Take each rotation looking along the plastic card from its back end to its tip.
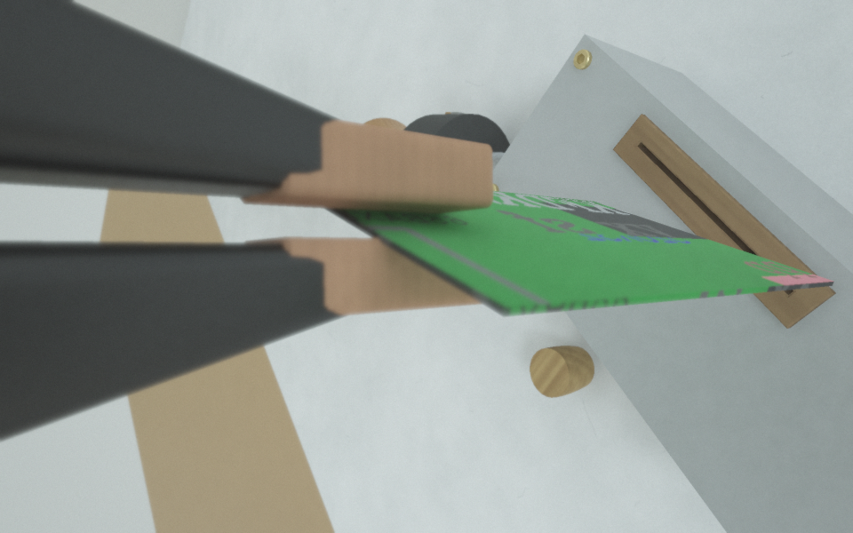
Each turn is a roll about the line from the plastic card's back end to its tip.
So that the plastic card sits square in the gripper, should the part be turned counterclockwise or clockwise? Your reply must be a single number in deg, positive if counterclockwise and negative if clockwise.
21
